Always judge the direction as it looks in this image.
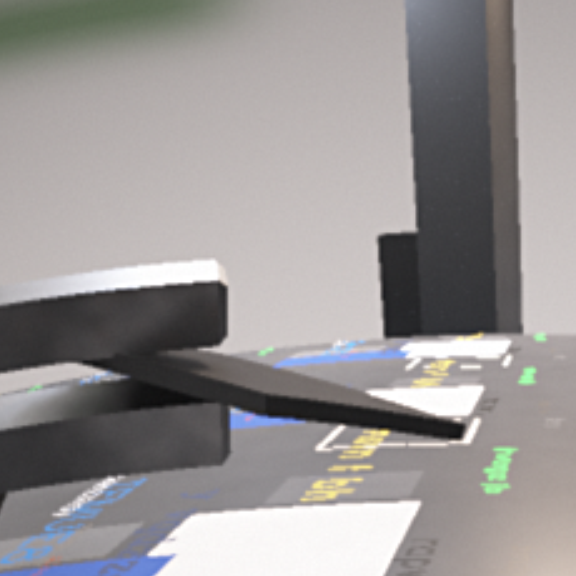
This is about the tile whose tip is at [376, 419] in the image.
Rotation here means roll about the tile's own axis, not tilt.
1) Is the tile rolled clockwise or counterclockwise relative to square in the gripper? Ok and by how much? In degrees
clockwise, 17.7 degrees
